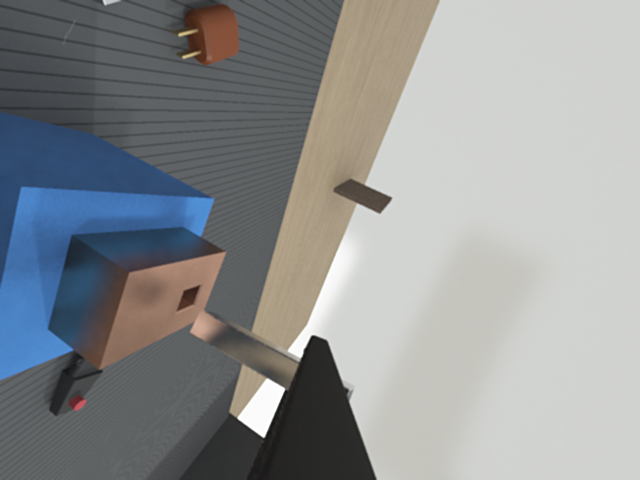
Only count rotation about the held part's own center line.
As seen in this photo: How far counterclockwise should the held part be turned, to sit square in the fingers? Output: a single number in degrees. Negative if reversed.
22
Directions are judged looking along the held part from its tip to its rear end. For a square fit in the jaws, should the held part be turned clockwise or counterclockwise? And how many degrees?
Clockwise, 22°
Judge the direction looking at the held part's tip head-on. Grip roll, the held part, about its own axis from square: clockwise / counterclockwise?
Counterclockwise
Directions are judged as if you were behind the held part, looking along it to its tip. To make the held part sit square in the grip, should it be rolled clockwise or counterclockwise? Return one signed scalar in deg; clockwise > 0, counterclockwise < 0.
-22
